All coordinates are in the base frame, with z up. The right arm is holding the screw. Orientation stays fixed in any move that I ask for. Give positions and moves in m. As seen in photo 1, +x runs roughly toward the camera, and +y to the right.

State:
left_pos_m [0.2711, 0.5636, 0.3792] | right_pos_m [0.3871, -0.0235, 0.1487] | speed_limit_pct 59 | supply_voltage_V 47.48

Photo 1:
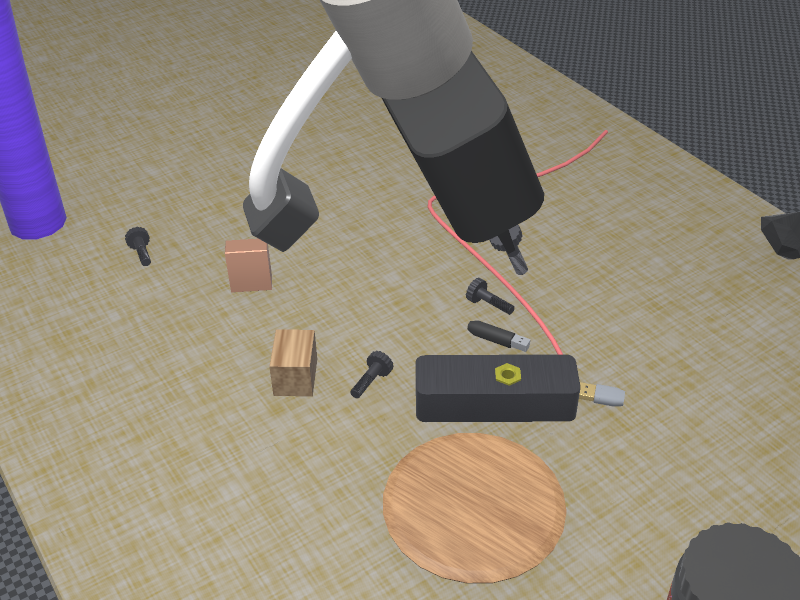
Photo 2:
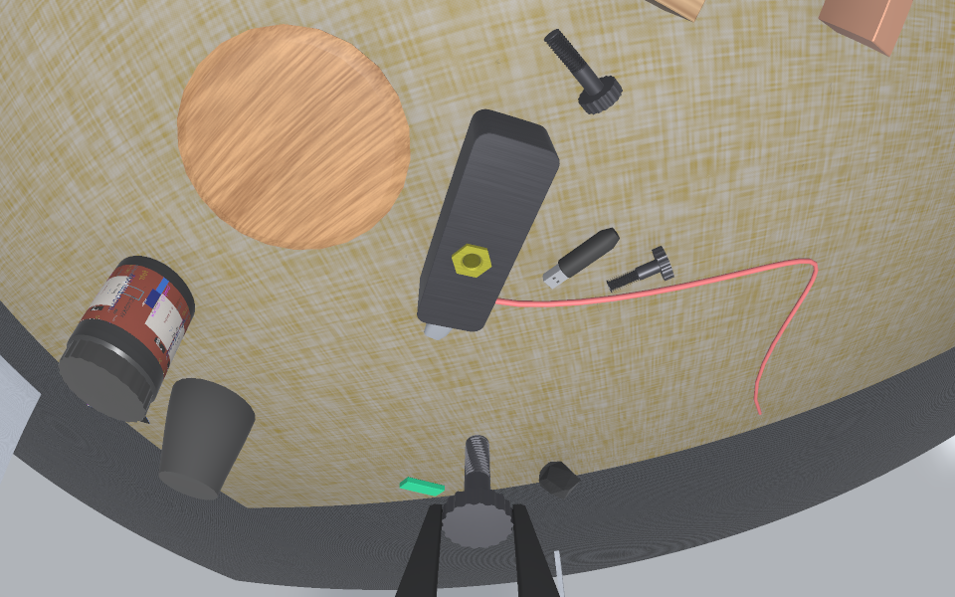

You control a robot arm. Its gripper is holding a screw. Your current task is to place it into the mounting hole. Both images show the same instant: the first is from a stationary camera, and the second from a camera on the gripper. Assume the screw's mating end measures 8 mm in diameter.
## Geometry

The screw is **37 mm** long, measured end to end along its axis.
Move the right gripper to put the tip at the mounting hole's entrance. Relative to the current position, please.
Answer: [0.0002, -0.0031, -0.0904]

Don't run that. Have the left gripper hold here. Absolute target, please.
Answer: [0.2711, 0.5636, 0.3792]
